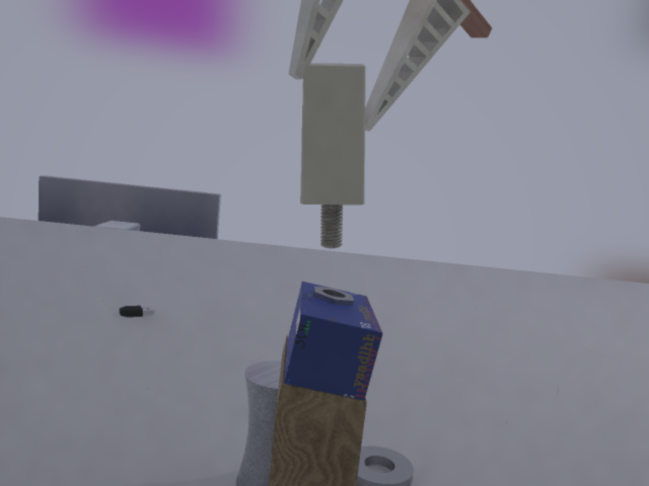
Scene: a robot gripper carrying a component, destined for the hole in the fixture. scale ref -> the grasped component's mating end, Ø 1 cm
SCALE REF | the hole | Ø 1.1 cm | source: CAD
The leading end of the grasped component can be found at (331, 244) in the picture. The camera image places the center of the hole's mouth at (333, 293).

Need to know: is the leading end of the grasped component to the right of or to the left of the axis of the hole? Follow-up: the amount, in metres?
0.0065 m left

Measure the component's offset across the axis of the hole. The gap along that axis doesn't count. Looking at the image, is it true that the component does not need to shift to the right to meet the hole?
No

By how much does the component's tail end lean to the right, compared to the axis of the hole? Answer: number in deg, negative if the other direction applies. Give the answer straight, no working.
-12

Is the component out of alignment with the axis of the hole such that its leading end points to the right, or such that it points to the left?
right

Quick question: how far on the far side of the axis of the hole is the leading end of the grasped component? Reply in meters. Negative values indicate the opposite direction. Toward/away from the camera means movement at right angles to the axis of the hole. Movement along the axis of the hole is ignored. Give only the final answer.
0.0014

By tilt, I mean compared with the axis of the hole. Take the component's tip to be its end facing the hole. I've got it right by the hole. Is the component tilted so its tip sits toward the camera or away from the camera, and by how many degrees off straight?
Tip away from the camera, 12°
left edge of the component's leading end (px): (320, 244)
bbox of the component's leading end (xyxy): [320, 241, 341, 248]
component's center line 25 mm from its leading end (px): (332, 190)
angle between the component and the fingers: 32°
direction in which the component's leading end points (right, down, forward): [-0.01, 0.93, 0.36]
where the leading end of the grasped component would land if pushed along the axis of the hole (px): (320, 289)
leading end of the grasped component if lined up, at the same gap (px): (345, 249)
